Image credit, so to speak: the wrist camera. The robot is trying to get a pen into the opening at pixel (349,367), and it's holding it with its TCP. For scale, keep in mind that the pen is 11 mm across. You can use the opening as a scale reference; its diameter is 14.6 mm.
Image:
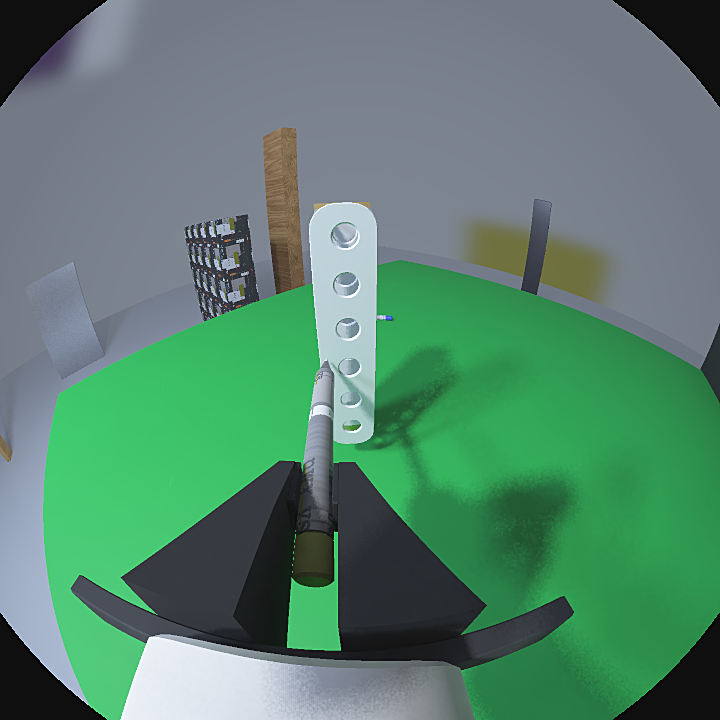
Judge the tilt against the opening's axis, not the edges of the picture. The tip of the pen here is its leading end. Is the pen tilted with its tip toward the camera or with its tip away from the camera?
It's tilted 9° with its tip away from the camera.
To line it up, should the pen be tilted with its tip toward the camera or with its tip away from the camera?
Tilt it 9° with its tip toward the camera.
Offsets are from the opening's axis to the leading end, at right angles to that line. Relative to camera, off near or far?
Near
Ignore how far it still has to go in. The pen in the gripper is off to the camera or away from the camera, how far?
To the camera, 9.1 mm.
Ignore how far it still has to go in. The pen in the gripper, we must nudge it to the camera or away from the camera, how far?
Away from the camera, 9.1 mm.
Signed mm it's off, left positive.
15.6 mm
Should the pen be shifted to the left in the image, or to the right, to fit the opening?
It should be shifted to the right.
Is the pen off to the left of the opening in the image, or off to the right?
It's off to the left.
